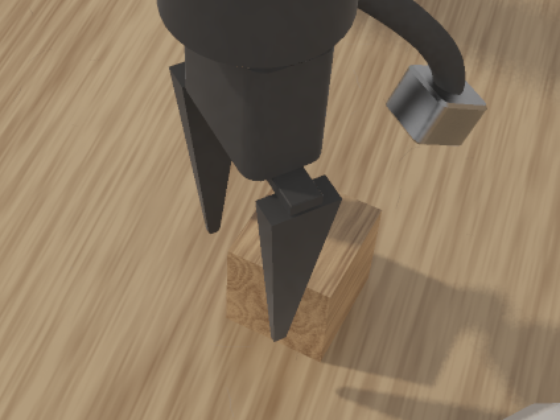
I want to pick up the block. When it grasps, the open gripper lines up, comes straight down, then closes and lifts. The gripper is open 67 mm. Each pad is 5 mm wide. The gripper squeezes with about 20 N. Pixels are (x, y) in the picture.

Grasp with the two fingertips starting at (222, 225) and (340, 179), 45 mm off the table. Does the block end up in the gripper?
No
